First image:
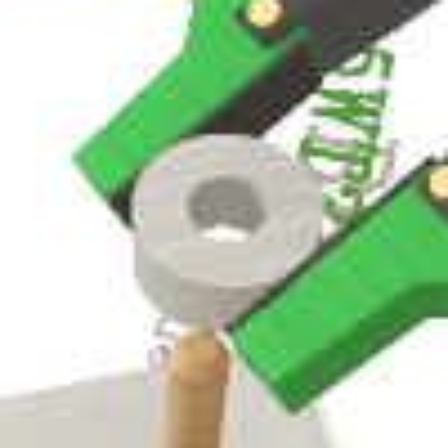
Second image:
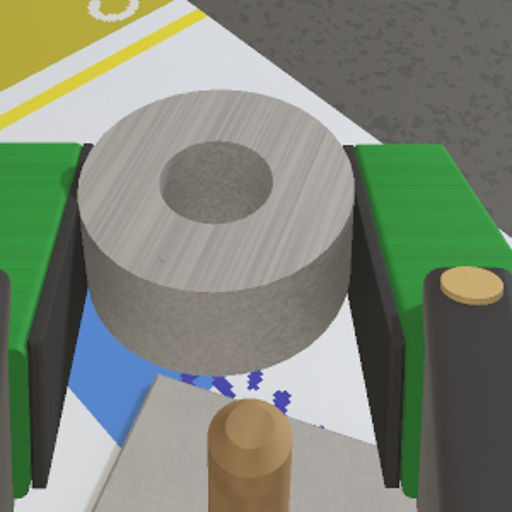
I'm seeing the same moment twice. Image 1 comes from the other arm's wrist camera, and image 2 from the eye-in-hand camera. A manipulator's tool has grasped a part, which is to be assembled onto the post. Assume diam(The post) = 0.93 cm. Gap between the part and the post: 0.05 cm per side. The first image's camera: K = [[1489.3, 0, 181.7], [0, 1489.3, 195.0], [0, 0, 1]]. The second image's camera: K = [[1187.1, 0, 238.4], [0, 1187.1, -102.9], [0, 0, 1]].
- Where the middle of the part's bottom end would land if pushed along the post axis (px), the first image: [212, 364]

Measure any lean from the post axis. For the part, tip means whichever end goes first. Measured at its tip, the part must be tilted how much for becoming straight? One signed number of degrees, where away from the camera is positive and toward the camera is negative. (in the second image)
+2°

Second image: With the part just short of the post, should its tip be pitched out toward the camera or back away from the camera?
Back away from the camera
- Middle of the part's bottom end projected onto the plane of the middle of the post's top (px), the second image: [220, 426]
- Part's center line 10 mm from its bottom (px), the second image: [216, 189]
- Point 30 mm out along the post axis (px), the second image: [252, 237]
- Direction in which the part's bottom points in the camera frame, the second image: [0.02, 0.85, 0.53]
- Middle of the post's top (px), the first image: [200, 349]
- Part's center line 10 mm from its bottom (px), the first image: [227, 212]
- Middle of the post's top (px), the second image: [250, 426]
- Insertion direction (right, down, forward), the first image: [-0.04, 0.64, 0.77]
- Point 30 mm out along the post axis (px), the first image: [210, 224]
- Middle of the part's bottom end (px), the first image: [223, 257]
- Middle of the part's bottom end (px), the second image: [219, 264]

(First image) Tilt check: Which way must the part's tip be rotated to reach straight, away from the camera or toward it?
The tip must be rotated 2° toward the camera.

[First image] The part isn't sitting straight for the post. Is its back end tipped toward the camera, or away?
Toward
